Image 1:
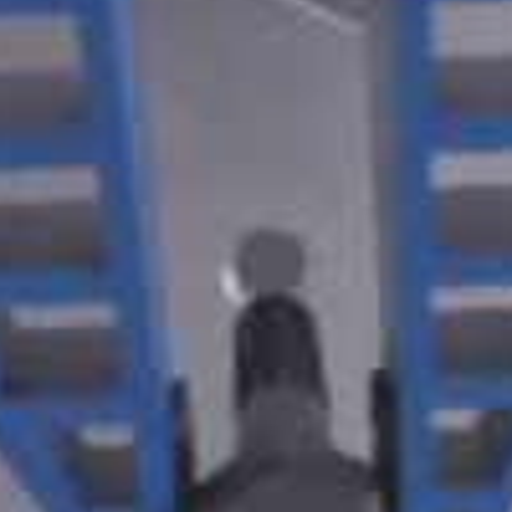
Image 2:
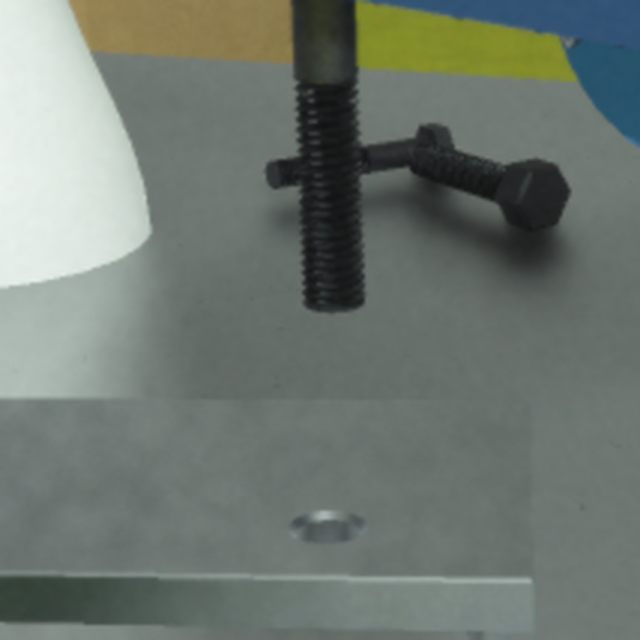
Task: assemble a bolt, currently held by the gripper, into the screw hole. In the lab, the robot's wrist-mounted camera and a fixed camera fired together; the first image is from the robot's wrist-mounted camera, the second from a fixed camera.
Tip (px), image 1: [276, 332]
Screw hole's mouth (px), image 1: [270, 275]
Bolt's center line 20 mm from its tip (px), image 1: [280, 399]
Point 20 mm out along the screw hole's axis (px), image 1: [274, 325]
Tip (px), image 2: [334, 304]
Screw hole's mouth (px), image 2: [327, 527]
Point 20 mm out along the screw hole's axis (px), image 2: [322, 378]
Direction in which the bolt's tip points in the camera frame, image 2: [0.04, 0.96, 0.28]
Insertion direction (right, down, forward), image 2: [0.04, 0.96, 0.29]
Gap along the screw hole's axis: 29 mm
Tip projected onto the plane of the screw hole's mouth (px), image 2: [341, 524]
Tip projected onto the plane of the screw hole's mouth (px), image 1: [269, 257]
